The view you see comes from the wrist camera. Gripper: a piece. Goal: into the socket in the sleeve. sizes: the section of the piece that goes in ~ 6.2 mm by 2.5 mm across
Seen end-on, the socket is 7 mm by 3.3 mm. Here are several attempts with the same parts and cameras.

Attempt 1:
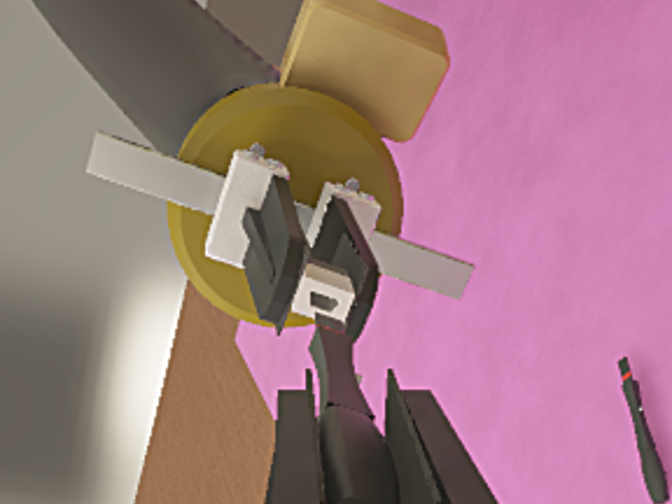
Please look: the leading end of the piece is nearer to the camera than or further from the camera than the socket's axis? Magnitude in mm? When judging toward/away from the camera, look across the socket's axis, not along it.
nearer, 0.1 mm
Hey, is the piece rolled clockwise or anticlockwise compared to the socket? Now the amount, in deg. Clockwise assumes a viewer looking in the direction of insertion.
0°
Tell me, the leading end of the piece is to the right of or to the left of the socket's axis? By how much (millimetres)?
0.0 mm
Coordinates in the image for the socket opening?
(323, 302)

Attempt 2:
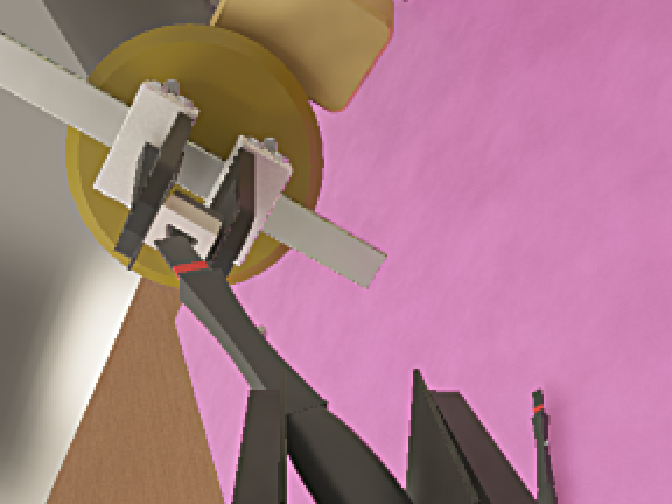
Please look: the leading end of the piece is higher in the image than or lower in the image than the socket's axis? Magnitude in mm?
higher, 0.9 mm
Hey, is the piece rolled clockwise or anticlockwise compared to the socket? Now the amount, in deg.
anticlockwise, 29°
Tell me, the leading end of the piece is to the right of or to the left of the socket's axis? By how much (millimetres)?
left, 1.1 mm
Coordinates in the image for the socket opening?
(180, 239)

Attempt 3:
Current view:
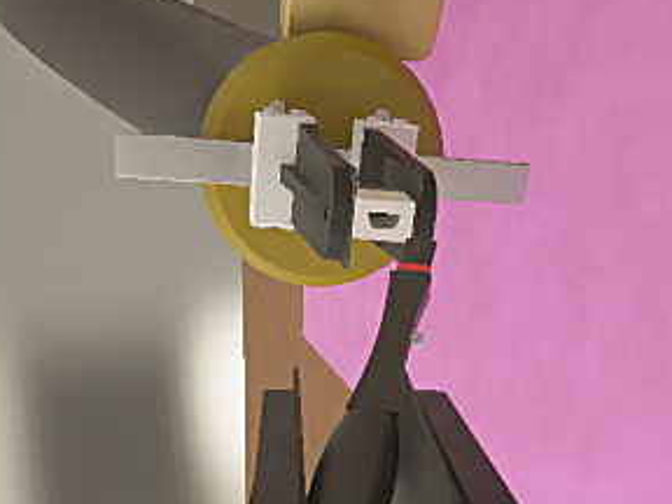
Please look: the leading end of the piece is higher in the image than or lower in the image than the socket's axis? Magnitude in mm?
lower, 1.9 mm
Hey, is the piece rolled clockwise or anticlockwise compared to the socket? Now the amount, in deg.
anticlockwise, 4°
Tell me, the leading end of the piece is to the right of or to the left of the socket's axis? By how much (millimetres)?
right, 5.5 mm
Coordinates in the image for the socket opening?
(384, 220)
